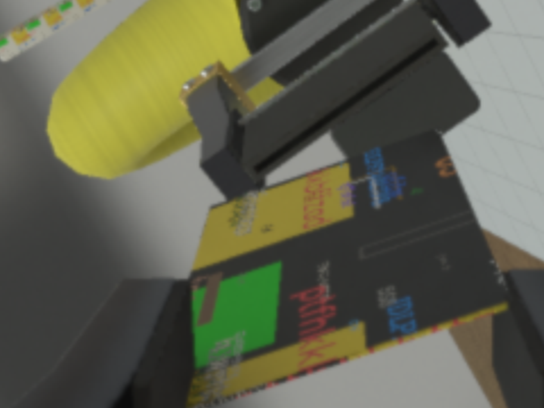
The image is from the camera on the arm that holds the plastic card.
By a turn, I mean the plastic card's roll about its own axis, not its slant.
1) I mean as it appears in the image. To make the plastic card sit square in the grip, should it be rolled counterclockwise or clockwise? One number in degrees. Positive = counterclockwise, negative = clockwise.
-18
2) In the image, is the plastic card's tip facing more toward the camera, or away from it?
Away
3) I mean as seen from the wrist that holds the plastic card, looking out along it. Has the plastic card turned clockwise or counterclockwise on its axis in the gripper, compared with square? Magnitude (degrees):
Counterclockwise, 18°
